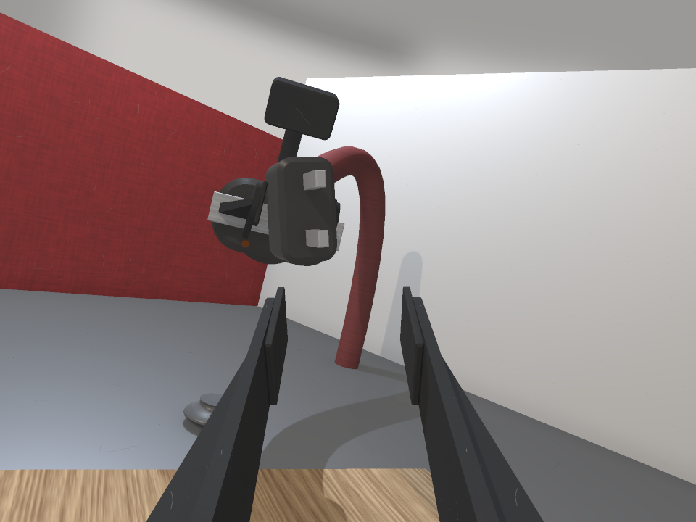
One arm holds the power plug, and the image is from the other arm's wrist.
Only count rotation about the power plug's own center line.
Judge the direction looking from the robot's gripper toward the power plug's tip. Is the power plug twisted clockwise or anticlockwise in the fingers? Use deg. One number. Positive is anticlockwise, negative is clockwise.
-16
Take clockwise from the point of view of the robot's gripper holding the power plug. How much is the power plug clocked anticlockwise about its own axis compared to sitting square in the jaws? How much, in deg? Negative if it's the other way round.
-16
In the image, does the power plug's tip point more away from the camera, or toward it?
toward
